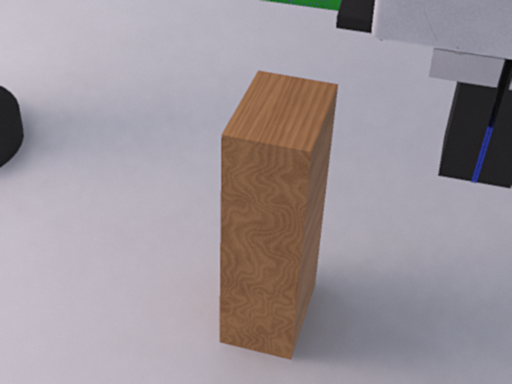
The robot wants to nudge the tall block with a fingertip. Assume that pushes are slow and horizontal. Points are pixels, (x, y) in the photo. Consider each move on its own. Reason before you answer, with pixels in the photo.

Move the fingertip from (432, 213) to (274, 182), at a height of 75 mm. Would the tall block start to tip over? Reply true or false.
Center of mass: (275, 220)
The push is 75 mm up, and the edge of the base is 16 mm past the center of mass.
Tipping takes table friction over about 0.2, and most tables have more.
Answer: true

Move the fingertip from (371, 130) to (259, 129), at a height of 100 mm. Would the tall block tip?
Center of mass: (275, 220)
The push is 100 mm up, and the edge of the base is 18 mm past the center of mass.
Tipping takes table friction over about 0.2, and most tables have more.
Answer: Yes.
